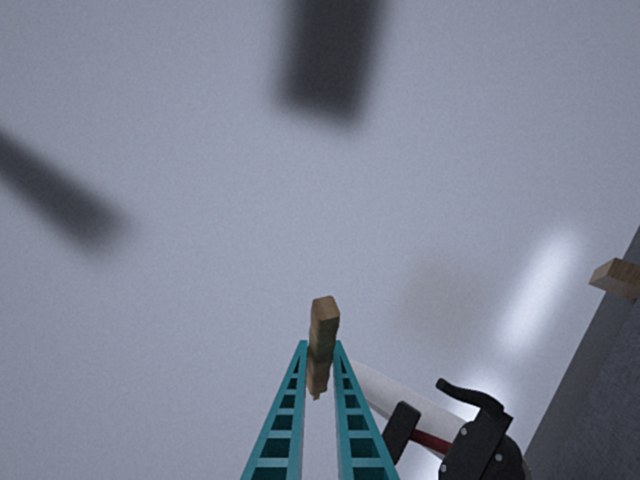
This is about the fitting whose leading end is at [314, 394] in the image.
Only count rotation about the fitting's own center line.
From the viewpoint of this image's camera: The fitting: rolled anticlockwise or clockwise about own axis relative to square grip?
Anticlockwise
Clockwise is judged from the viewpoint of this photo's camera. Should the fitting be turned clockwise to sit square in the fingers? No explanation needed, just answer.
Yes
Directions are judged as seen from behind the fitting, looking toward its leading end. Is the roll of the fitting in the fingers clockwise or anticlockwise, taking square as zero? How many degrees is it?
Anticlockwise, 18°
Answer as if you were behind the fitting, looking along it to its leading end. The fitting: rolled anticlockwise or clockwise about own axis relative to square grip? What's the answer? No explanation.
Anticlockwise
